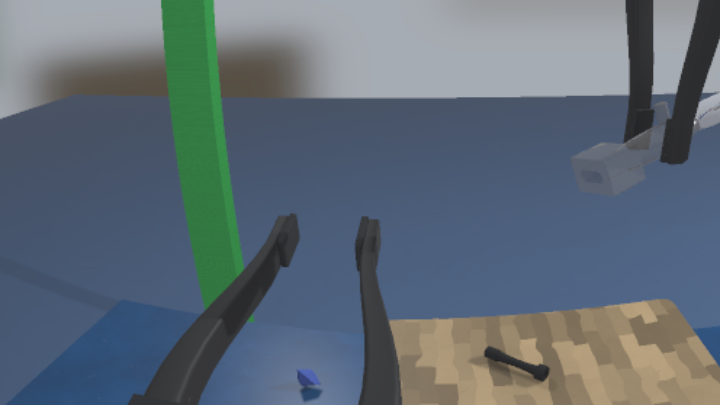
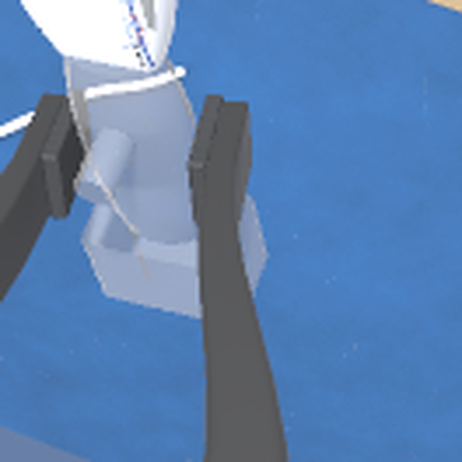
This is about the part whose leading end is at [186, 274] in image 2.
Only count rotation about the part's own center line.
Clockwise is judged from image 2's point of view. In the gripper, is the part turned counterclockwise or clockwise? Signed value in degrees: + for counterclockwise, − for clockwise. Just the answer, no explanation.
-13
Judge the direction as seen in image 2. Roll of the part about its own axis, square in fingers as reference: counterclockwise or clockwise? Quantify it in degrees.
Clockwise, 13°
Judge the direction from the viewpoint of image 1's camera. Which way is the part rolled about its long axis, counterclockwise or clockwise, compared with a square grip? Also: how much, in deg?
Counterclockwise, 13°
